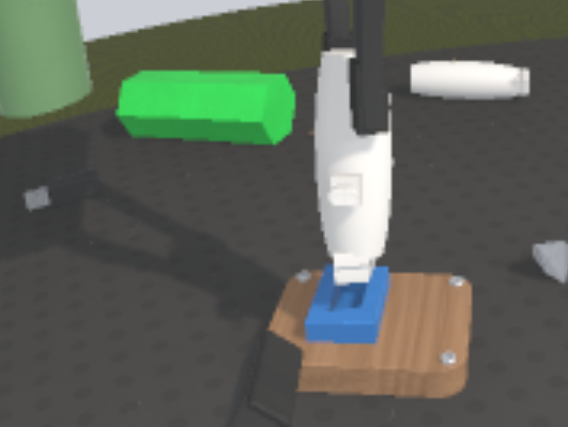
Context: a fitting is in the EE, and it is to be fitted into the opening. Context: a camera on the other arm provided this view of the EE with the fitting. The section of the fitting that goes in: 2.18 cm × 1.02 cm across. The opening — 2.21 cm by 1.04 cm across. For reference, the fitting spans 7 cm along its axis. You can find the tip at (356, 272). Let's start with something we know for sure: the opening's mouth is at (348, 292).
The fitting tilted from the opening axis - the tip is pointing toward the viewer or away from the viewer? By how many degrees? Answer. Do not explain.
Toward, 11°
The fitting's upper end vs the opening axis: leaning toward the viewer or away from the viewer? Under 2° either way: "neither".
Away
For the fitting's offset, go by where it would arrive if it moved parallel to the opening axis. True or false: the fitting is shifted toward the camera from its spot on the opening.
True
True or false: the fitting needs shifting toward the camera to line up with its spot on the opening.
False
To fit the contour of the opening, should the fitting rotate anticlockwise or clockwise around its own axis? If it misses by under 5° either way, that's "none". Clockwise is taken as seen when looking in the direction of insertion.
none
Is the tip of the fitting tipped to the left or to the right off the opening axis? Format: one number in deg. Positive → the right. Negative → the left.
-3
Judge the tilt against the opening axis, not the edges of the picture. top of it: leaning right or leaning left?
right
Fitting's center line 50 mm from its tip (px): (353, 116)
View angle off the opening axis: 57°
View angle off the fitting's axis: 70°
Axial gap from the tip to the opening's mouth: 10 mm
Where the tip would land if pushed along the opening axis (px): (358, 298)
